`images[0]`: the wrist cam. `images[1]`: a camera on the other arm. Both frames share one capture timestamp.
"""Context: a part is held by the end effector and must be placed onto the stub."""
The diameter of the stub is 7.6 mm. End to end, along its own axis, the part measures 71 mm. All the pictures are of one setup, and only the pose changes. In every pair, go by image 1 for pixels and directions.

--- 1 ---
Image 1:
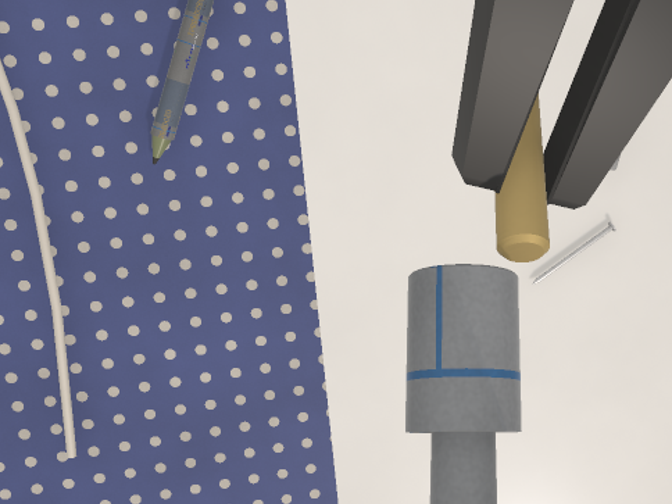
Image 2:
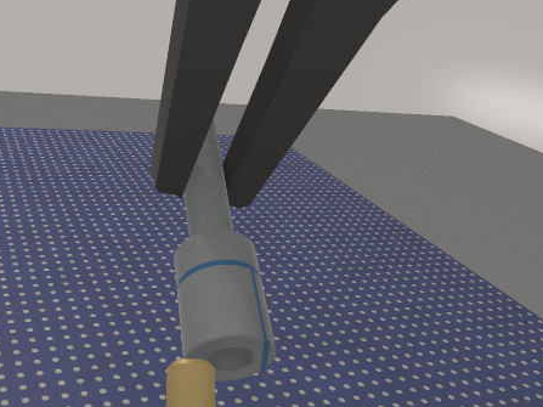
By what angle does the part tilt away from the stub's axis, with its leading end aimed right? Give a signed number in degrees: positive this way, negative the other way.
+1
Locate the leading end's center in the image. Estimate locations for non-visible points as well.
[463, 276]
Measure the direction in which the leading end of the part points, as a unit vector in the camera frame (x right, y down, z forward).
[-0.01, -0.96, 0.27]

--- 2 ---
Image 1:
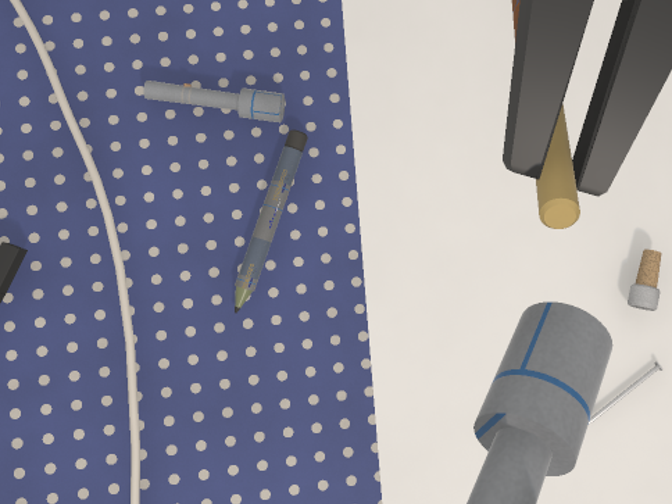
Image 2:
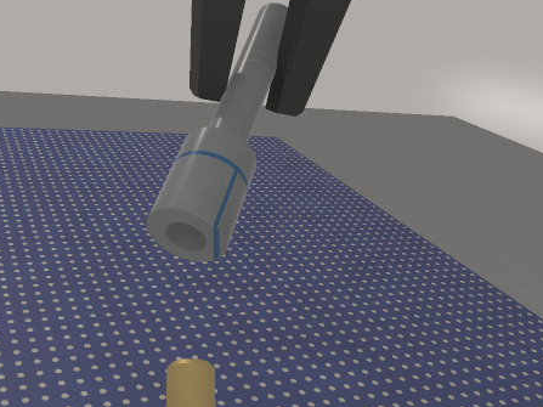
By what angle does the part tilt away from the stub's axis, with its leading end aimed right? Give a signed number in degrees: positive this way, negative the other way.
+22
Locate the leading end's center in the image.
[566, 333]
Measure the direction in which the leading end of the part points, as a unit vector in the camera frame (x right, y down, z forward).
[0.37, -0.67, 0.64]

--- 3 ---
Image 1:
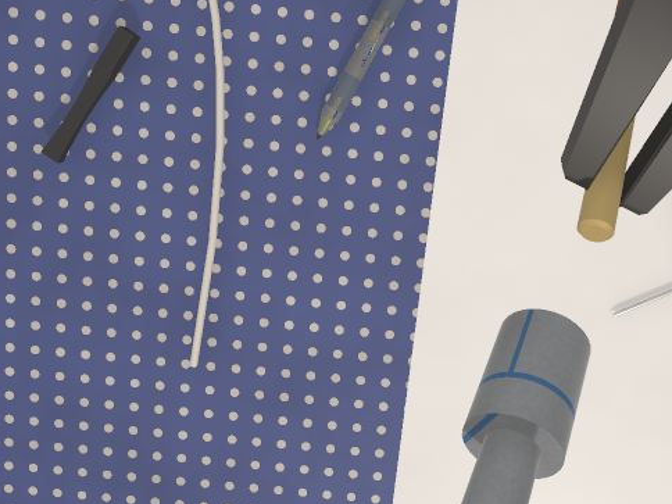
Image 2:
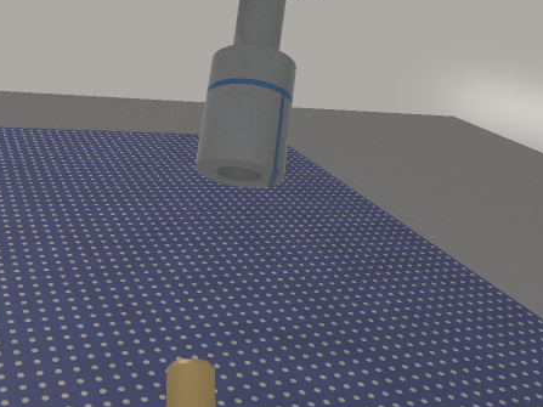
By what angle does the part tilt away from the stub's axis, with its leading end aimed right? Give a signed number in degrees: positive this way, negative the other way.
+3
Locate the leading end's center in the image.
[545, 341]
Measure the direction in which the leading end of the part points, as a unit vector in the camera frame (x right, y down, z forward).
[0.29, -0.63, 0.72]

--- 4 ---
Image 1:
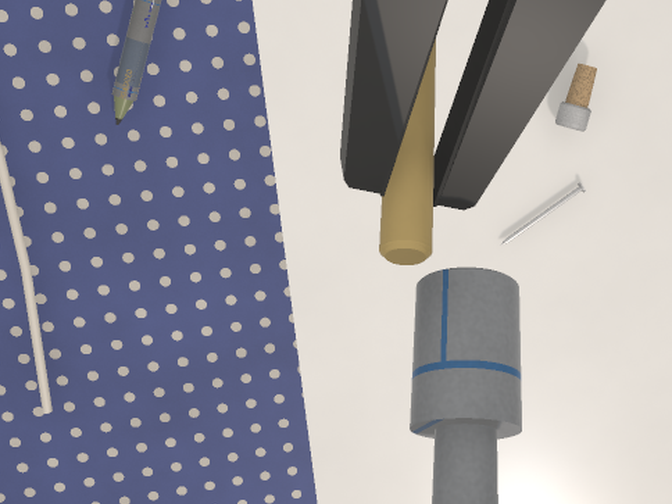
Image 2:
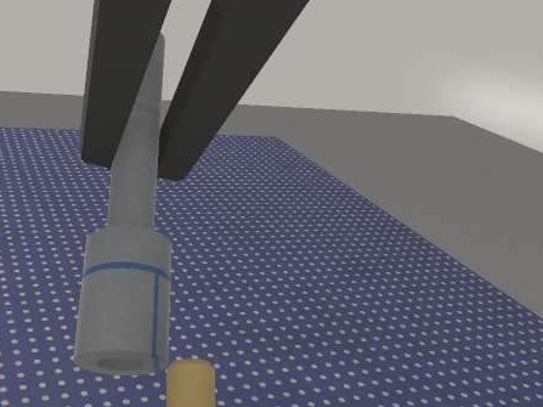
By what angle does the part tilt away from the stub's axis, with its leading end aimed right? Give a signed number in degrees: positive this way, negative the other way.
+1
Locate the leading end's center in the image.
[467, 286]
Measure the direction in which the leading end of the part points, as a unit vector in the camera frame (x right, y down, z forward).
[0.01, -0.90, 0.44]

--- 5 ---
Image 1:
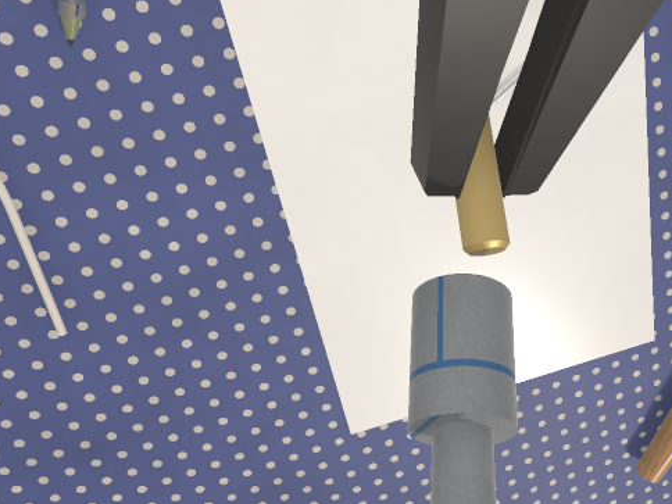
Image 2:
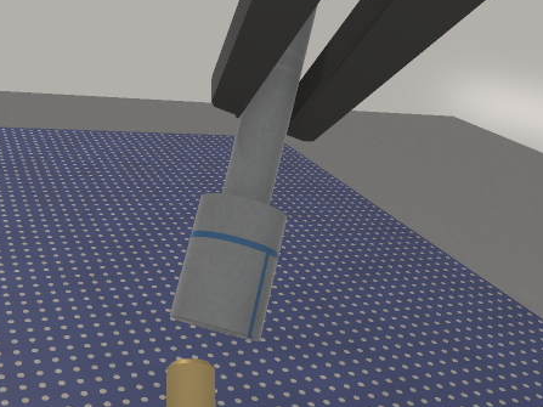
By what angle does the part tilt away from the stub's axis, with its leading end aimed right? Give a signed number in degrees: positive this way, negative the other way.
+7
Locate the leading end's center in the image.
[462, 296]
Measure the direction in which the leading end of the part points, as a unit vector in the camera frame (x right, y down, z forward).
[-0.01, -0.84, 0.54]

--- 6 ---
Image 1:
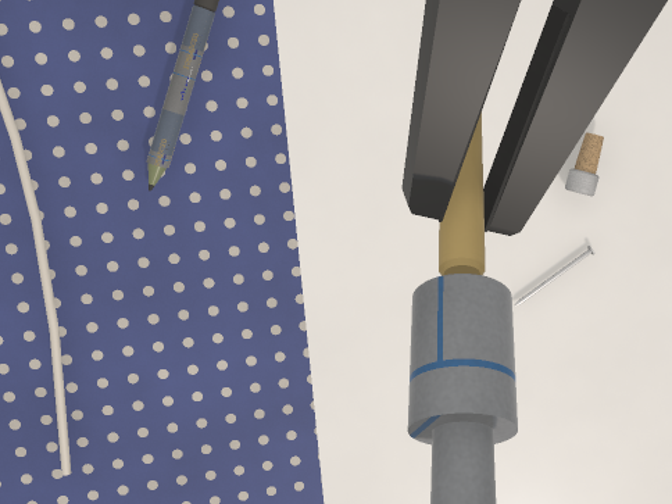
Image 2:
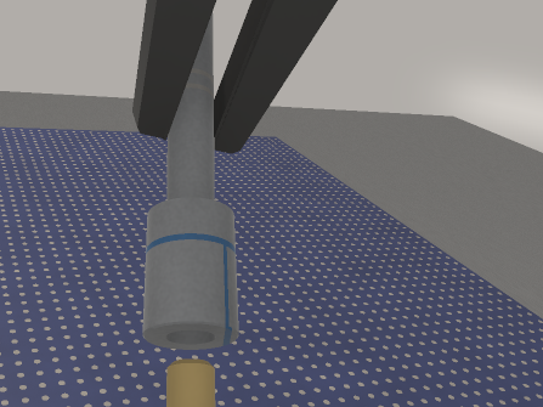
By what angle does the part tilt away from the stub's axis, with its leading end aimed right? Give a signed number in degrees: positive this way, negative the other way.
0
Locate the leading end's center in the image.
[462, 296]
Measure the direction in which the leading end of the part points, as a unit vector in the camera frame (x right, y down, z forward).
[-0.01, -0.84, 0.54]
